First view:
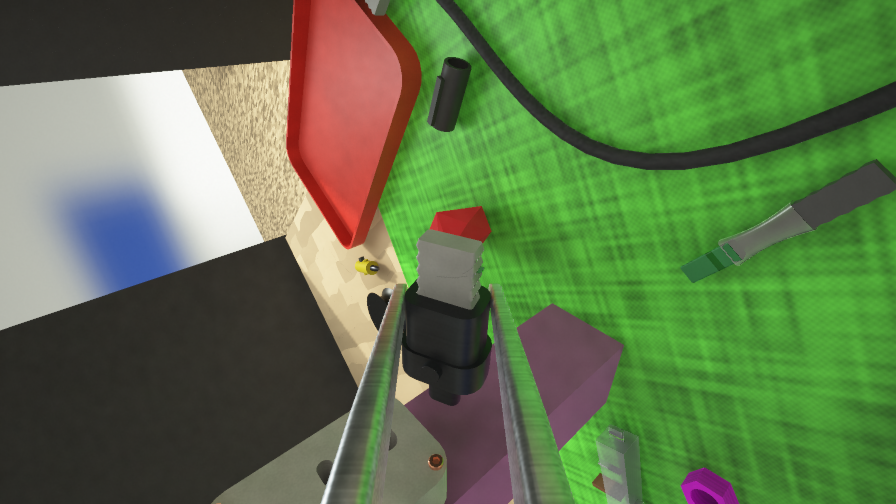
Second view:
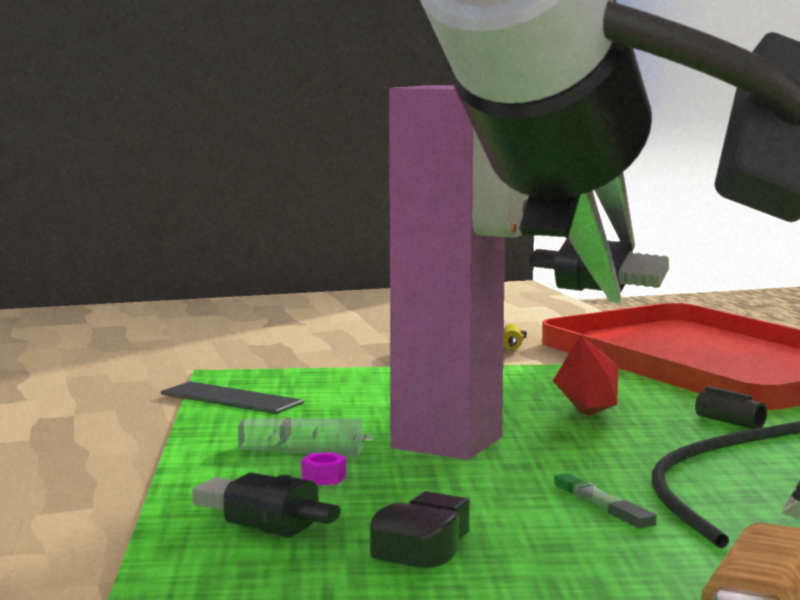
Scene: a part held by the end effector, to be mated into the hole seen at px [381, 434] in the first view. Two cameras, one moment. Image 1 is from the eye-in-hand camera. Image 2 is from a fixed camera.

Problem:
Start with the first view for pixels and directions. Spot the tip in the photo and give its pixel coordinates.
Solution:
(444, 396)
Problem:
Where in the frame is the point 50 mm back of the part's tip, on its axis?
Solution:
(448, 288)
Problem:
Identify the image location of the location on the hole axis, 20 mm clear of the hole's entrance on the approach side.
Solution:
(376, 397)
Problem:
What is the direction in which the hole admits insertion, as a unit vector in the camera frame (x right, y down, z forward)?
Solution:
[0.00, 0.85, 0.53]
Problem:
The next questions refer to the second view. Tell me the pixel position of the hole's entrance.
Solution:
(527, 206)
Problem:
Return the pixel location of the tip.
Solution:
(533, 257)
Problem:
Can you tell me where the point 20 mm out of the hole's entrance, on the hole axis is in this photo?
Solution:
(565, 209)
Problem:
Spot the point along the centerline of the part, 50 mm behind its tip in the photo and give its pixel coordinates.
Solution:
(630, 268)
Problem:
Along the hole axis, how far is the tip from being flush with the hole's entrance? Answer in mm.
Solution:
6.1 mm
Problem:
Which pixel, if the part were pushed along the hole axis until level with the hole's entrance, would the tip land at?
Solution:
(522, 256)
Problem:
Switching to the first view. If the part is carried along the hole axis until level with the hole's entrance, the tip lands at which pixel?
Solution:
(444, 407)
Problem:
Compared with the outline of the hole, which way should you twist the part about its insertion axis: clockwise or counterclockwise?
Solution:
Twist it clockwise.
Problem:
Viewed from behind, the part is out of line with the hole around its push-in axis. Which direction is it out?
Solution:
Counterclockwise
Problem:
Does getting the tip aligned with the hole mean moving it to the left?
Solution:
Yes
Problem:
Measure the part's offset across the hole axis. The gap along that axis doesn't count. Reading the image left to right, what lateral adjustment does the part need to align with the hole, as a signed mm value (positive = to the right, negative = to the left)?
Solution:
-23.8 mm
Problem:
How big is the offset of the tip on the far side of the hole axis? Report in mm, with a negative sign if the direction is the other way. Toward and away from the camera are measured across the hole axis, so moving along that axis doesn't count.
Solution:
+8.6
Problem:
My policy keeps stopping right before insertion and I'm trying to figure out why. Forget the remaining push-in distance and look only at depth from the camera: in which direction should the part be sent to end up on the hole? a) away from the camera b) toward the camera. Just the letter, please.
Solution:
b
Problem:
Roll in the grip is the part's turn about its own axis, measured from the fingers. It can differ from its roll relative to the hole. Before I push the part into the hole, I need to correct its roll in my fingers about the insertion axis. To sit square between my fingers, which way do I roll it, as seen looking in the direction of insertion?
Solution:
Counterclockwise
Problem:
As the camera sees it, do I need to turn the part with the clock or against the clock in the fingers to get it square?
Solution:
against
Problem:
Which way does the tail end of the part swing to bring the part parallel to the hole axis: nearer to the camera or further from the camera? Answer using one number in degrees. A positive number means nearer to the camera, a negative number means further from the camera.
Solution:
+1
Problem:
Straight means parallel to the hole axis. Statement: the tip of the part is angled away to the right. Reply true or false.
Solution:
false
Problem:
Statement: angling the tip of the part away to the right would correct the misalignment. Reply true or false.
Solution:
true
